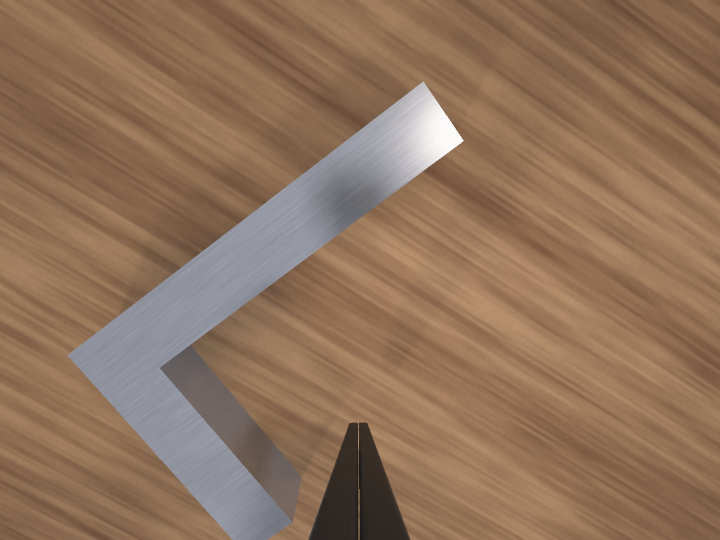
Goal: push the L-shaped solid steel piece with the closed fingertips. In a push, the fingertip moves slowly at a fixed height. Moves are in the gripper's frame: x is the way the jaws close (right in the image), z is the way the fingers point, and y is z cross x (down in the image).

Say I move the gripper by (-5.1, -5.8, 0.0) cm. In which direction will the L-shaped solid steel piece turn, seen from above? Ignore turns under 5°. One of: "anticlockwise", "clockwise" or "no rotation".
no rotation

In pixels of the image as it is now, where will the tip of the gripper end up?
(173, 238)

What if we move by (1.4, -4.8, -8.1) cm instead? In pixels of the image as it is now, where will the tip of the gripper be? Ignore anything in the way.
(518, 428)

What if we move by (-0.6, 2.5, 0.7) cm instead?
(341, 491)
